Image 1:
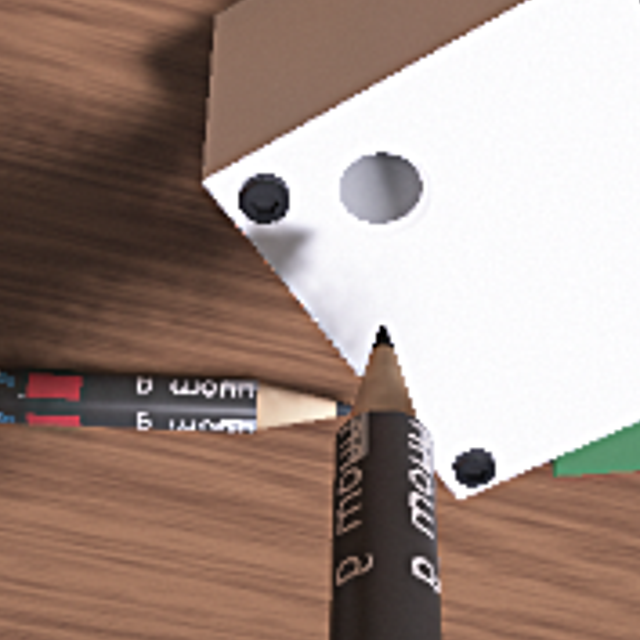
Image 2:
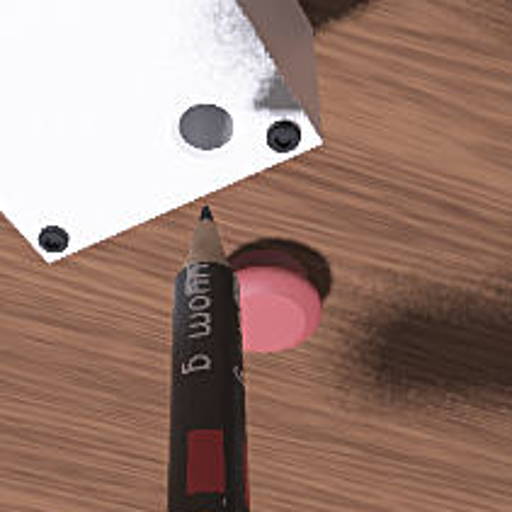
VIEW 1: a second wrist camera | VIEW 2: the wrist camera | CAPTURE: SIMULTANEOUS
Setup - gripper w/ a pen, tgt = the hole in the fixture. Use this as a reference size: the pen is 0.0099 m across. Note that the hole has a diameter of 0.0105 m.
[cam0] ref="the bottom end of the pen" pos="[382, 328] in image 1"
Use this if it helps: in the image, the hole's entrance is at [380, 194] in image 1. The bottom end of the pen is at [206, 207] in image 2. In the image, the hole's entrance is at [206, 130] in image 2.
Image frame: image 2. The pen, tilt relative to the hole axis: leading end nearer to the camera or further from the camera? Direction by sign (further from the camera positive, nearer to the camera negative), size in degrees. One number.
0
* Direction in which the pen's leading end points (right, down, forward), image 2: [0.00, -0.66, 0.75]
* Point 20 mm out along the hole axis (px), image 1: [390, 292]
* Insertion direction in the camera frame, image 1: [-0.04, -0.65, 0.76]
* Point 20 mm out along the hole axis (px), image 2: [200, 197]
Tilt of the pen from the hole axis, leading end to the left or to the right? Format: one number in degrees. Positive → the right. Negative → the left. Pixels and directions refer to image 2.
-3
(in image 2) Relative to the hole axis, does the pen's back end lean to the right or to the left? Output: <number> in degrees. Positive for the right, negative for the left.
+3
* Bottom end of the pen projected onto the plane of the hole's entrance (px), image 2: [211, 123]
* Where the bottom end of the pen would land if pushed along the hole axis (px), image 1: [372, 205]
